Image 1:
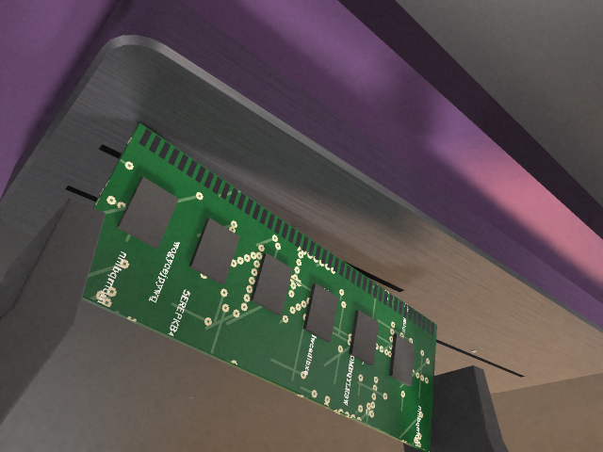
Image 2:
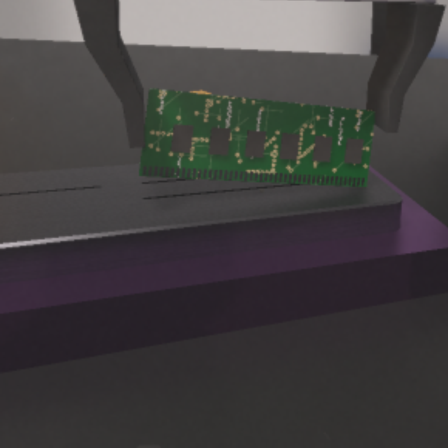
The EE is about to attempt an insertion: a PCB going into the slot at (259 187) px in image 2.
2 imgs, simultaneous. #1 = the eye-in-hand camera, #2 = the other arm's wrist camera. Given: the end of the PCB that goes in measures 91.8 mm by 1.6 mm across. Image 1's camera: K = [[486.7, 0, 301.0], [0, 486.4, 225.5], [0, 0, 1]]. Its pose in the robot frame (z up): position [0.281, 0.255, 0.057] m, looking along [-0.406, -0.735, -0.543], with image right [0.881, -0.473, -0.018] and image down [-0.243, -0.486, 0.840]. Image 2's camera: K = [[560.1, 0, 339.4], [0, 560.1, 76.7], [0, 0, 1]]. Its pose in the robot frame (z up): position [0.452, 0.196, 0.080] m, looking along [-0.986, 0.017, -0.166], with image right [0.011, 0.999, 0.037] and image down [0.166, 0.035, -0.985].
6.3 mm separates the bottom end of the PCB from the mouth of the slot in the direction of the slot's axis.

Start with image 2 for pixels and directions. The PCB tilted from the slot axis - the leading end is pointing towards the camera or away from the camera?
towards

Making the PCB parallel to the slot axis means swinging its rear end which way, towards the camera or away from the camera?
towards

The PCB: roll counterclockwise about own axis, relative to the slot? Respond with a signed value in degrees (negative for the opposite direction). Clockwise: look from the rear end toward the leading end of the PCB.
-0.9

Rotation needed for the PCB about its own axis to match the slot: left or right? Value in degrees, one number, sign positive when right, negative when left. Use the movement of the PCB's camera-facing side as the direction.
0.9

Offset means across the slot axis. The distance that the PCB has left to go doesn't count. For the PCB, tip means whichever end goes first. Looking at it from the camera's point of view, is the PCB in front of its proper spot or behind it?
front

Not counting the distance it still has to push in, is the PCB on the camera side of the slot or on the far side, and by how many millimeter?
On the camera side, 10 mm.

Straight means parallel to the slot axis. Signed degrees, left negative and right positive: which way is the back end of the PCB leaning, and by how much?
+6.0°

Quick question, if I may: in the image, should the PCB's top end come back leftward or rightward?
It should come back 6.0° leftward.
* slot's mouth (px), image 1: [283, 234]
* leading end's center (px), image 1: [317, 245]
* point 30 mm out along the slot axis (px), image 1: [278, 355]
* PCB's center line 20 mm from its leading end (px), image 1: [298, 327]
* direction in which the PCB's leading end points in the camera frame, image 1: [0.20, -0.82, 0.53]
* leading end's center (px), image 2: [260, 181]
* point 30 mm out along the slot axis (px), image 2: [260, 117]
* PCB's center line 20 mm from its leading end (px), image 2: [266, 131]
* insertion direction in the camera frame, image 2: [-0.04, 0.99, 0.17]
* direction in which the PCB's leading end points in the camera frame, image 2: [-0.12, 0.99, 0.00]
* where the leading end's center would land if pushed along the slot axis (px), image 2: [260, 196]
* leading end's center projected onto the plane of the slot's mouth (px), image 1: [317, 221]

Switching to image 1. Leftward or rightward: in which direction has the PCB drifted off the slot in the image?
Rightward

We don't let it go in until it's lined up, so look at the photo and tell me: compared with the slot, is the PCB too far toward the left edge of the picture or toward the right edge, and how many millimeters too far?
Toward the right edge, 8 mm
